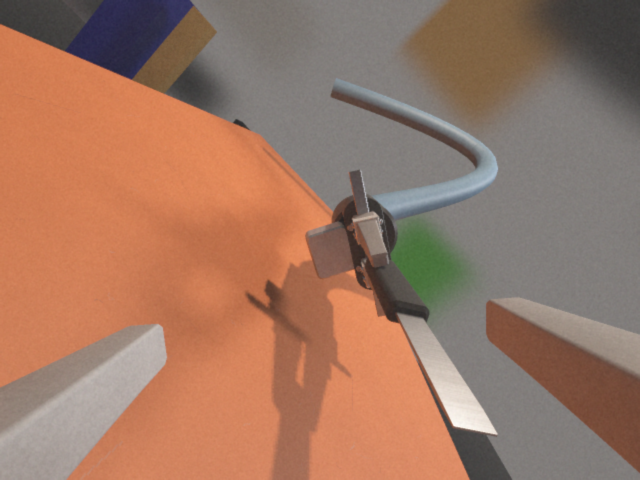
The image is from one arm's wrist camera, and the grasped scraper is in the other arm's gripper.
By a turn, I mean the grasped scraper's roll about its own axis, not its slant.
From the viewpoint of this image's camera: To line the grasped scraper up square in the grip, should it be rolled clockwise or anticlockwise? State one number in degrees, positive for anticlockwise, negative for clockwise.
26.1
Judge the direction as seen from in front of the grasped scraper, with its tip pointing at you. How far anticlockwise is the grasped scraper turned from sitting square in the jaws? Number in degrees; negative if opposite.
-26.1
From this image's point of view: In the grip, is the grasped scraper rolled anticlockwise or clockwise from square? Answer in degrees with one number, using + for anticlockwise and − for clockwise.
-26.1
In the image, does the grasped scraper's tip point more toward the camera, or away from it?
Toward
